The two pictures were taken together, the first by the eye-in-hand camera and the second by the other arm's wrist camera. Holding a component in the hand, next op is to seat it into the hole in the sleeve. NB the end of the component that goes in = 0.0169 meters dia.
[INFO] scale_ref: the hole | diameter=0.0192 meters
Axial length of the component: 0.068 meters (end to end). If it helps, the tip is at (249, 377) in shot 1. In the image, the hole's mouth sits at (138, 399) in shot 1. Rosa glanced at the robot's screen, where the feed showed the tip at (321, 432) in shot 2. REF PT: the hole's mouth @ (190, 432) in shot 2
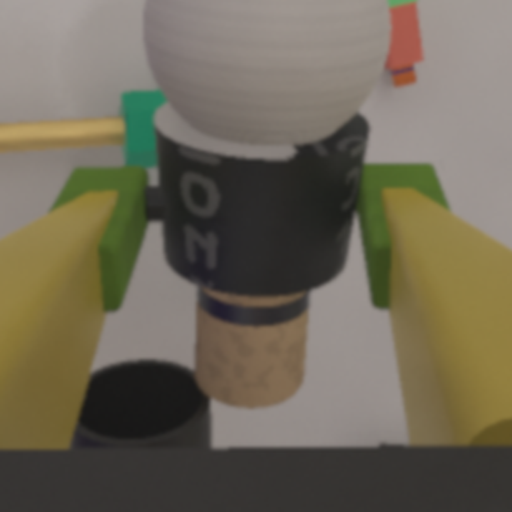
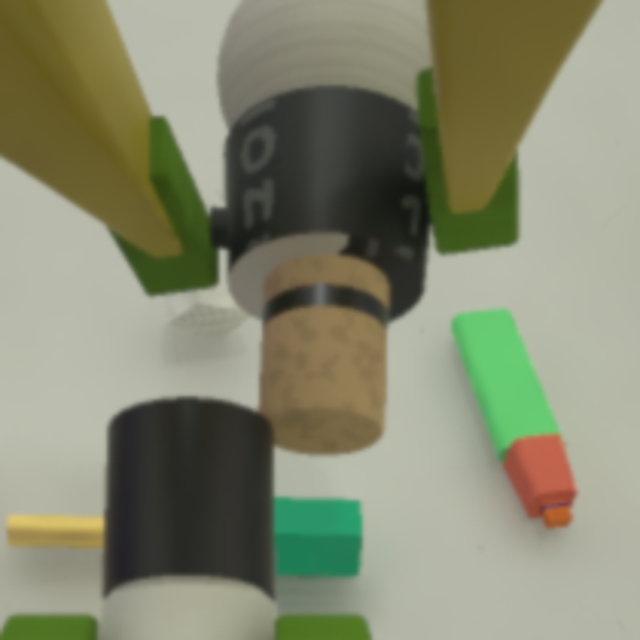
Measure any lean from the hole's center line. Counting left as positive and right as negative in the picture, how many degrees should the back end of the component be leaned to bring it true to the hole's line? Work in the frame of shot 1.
3°
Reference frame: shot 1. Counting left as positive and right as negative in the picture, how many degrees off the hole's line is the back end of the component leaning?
-3°
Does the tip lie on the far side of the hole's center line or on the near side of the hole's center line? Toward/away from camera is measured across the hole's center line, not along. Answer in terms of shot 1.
far side
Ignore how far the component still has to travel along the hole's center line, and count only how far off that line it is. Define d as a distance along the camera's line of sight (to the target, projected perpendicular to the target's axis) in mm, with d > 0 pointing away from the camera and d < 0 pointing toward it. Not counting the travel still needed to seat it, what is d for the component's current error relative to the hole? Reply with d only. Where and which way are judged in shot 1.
3.3
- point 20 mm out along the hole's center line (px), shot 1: (131, 278)
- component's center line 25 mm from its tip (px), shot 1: (256, 228)
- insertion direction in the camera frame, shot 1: [0.00, 0.95, 0.32]
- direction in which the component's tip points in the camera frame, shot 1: [-0.05, 0.95, 0.32]
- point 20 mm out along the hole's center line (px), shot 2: (192, 296)
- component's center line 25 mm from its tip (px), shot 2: (326, 263)
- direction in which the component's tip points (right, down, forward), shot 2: [-0.05, 0.96, -0.27]
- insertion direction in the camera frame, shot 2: [0.00, 0.96, -0.28]
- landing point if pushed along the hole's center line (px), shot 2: (321, 436)
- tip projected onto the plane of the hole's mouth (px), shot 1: (249, 380)
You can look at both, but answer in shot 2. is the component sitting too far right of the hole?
yes
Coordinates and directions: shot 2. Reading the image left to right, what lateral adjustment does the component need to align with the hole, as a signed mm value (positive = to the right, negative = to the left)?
-17.1 mm
